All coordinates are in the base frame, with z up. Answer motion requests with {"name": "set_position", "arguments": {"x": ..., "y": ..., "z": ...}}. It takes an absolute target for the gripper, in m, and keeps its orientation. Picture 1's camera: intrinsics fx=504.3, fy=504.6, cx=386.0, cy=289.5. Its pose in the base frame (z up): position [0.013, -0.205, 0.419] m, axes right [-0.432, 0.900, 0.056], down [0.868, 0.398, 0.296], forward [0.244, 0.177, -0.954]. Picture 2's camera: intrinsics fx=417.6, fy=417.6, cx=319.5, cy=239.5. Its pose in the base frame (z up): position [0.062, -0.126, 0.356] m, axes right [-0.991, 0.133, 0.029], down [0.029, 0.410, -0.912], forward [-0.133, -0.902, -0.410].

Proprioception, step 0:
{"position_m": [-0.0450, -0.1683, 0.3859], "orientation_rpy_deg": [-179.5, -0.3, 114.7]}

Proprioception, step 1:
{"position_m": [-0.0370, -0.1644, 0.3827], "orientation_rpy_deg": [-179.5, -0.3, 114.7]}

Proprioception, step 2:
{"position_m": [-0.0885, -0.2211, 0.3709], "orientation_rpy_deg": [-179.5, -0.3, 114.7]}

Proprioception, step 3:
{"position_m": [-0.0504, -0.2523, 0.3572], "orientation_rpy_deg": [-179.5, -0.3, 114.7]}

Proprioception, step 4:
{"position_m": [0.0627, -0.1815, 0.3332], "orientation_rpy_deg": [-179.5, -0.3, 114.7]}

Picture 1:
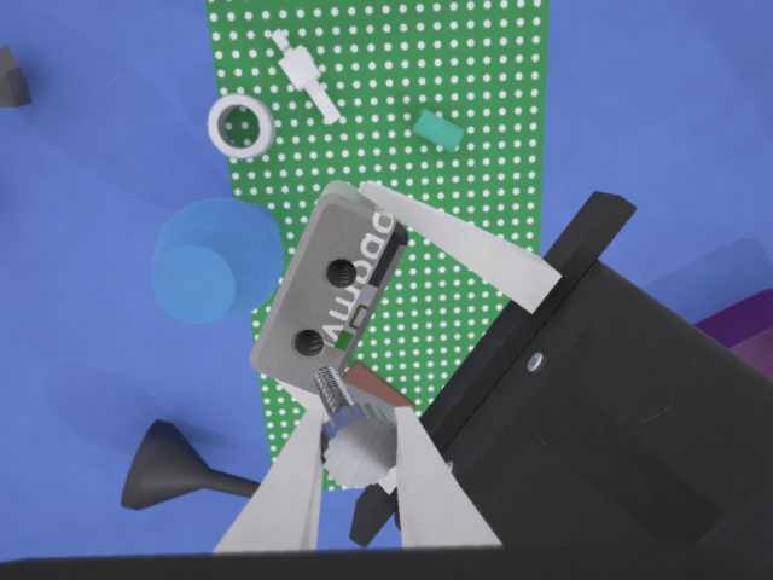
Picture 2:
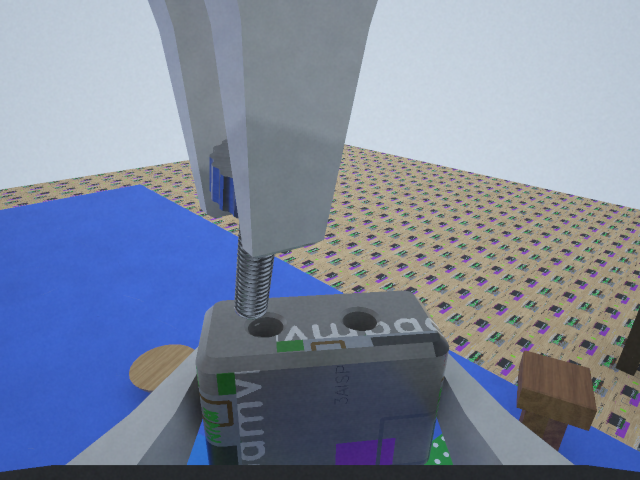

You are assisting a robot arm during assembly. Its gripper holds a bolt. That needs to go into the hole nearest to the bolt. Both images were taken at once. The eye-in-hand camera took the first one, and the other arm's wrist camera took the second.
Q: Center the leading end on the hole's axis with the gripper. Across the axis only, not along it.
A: {"name": "set_position", "arguments": {"x": 0.0603, "y": -0.1875, "z": 0.3332}}
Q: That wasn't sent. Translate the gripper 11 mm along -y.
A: {"name": "set_position", "arguments": {"x": 0.0627, "y": -0.1925, "z": 0.3332}}
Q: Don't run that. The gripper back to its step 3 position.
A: {"name": "set_position", "arguments": {"x": -0.0504, "y": -0.2523, "z": 0.3572}}
